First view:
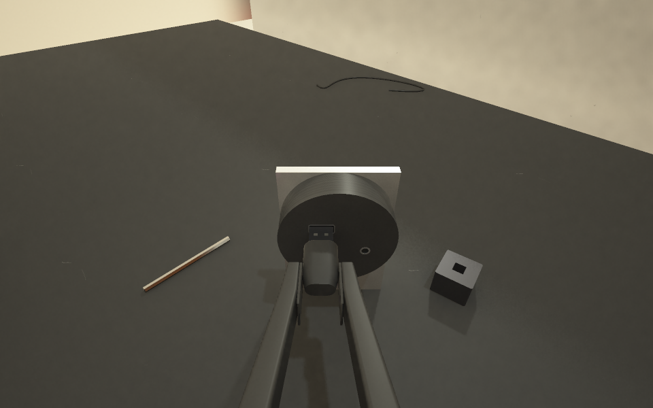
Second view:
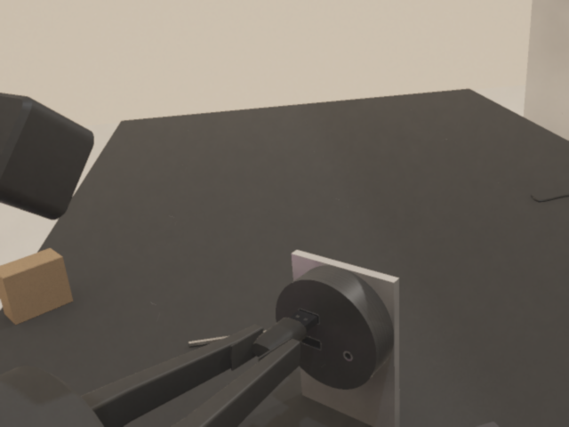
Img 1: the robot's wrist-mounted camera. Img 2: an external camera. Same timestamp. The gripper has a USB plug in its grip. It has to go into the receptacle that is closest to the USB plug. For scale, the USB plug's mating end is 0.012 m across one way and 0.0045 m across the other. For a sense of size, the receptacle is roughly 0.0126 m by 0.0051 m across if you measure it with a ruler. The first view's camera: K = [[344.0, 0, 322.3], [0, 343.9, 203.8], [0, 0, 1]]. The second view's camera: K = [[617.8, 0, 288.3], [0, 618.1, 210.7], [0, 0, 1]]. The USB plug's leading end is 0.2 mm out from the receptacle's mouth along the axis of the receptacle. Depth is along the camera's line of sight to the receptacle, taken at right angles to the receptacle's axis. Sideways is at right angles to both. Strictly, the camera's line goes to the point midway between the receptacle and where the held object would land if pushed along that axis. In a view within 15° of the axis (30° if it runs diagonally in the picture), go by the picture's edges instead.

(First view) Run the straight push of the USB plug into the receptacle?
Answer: Yes. It's lined up and straight, so guide it straight in.
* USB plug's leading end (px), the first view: (321, 229)
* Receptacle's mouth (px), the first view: (321, 229)
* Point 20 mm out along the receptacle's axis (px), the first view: (321, 258)
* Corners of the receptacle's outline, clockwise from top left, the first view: (309, 225), (334, 225), (333, 232), (309, 232)
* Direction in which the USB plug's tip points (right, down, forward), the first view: [0.01, -0.63, 0.77]
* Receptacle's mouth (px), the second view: (309, 316)
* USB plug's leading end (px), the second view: (308, 316)
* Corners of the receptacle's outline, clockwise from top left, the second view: (299, 308), (318, 315), (319, 323), (299, 317)
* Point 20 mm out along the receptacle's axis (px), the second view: (285, 334)
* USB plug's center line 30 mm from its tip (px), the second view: (272, 344)
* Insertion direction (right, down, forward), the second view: [0.61, -0.34, 0.71]
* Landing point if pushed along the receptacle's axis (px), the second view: (308, 316)
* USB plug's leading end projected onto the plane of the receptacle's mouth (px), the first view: (321, 229)
